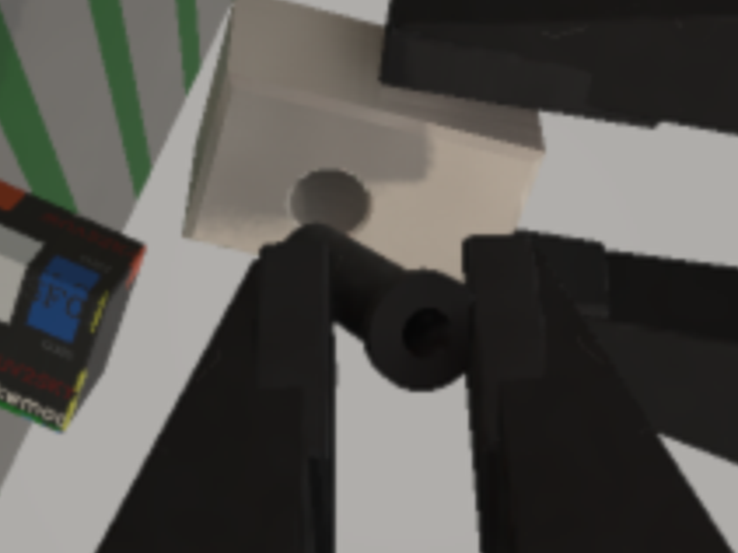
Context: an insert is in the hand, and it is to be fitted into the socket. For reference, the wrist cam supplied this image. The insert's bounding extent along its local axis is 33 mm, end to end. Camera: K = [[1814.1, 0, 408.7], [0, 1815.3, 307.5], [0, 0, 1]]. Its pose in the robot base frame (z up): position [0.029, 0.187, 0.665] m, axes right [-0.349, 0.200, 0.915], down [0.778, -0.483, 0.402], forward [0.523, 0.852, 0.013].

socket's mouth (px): (329, 205)
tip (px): (313, 260)
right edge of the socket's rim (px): (368, 206)
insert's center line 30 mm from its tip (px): (414, 325)
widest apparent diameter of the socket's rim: 79 px
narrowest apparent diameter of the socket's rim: 67 px
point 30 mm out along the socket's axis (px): (326, 365)
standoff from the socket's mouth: 11.1 mm
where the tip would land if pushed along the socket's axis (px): (315, 206)
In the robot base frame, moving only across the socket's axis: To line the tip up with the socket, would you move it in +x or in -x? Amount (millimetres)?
-x, 0.6 mm
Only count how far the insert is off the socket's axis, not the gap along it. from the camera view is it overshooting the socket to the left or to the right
to the left
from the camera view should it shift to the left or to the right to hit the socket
to the right
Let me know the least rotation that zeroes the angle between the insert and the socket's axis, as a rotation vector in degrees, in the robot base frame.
[11, 6, 25]
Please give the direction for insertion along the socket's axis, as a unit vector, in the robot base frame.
[0.00, 0.97, -0.24]
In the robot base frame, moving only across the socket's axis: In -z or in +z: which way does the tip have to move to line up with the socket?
+z
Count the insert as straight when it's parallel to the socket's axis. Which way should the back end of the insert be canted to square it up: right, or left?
It should be canted left.
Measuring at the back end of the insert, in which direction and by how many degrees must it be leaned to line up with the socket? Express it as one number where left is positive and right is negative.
+18°
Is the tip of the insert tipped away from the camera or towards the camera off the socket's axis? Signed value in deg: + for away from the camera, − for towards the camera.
22
